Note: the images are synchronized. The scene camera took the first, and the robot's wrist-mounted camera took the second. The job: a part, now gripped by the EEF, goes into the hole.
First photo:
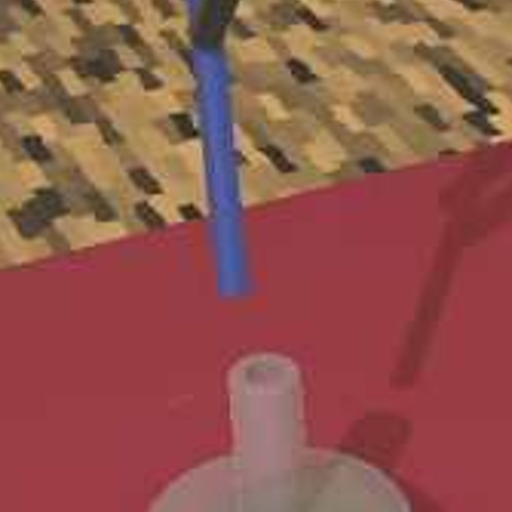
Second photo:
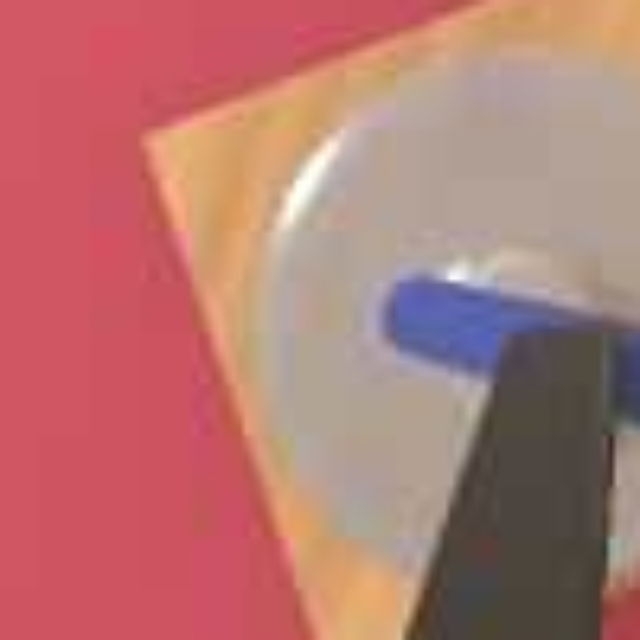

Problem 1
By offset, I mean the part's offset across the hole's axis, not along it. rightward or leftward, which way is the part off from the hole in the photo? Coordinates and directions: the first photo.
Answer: leftward
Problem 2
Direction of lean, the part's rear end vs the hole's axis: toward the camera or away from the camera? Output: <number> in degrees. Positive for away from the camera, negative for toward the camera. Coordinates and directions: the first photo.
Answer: 20
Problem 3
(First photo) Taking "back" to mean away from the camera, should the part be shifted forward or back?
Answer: back
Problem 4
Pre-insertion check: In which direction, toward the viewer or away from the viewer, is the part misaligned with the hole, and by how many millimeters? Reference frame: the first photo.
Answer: Toward the viewer, 8 mm
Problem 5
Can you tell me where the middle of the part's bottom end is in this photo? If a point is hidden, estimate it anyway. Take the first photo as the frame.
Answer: (233, 292)
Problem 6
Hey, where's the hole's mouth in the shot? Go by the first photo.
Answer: (263, 371)
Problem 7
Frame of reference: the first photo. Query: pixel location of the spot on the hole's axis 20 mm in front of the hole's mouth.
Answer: (256, 278)
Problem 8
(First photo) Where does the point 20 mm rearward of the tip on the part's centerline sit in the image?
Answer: (221, 179)
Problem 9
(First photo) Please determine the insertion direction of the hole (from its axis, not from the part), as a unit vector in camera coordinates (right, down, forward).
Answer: [0.08, 0.83, 0.56]
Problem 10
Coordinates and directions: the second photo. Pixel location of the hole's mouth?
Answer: (524, 351)
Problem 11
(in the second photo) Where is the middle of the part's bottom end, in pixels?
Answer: (418, 316)
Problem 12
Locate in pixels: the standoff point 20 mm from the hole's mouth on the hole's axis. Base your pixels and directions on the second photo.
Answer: (527, 378)
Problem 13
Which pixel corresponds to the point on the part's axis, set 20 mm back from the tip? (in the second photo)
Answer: (511, 340)
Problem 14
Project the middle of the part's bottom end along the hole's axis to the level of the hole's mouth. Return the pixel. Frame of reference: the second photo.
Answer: (427, 293)
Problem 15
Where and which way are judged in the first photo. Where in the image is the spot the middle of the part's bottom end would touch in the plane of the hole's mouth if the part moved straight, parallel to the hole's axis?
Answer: (242, 399)
